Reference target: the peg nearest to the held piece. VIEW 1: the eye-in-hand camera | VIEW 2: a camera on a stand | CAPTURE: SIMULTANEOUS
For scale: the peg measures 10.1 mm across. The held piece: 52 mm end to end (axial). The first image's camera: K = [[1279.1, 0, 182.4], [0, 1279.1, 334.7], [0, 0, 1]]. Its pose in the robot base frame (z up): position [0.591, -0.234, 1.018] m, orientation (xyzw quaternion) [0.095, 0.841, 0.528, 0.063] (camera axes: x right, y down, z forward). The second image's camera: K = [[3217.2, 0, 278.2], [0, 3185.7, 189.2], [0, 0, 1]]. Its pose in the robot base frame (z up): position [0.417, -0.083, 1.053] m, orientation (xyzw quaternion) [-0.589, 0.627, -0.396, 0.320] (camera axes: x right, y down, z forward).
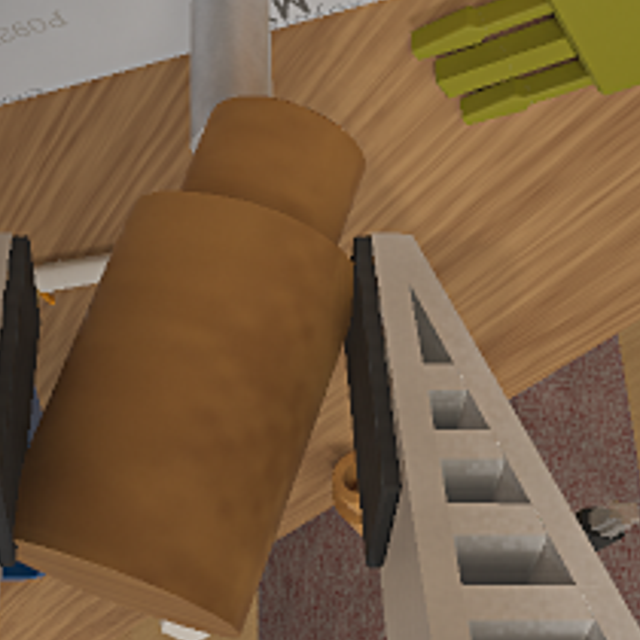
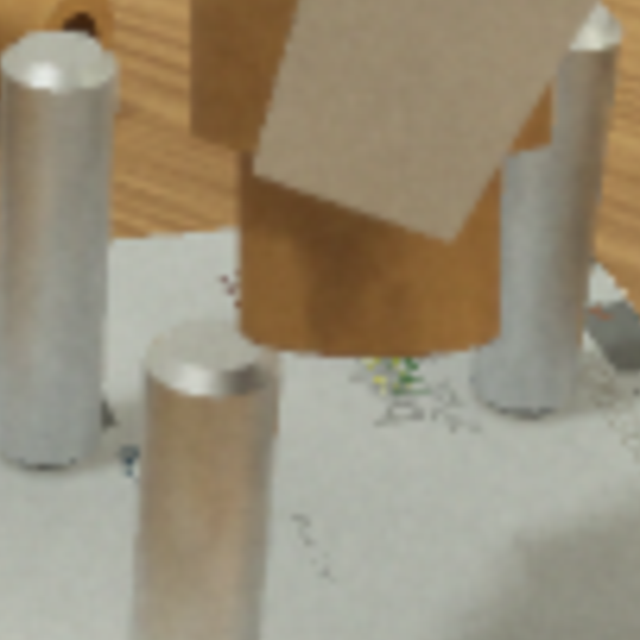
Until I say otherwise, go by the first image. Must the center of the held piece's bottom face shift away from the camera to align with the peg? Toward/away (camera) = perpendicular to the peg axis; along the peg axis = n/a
yes
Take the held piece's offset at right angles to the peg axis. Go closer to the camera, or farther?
Farther.
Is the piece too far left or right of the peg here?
right
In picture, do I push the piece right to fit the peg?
No
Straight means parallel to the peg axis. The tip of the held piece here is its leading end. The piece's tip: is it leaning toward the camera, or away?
toward
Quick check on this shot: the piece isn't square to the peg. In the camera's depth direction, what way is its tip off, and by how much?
Toward the camera, 5°
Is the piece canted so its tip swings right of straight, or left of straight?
Right
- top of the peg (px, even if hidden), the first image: (232, 155)
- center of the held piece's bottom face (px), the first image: (287, 142)
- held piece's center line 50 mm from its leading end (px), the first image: (122, 566)
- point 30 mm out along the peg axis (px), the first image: (235, 383)
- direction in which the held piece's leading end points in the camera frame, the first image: [0.35, -0.88, 0.31]
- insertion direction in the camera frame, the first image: [0.00, -0.90, 0.43]
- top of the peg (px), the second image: (214, 343)
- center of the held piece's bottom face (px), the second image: (368, 334)
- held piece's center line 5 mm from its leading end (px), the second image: (369, 264)
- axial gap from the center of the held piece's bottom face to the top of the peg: 6 mm
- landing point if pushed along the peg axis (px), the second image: (361, 403)
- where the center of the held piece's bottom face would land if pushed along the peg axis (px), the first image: (285, 99)
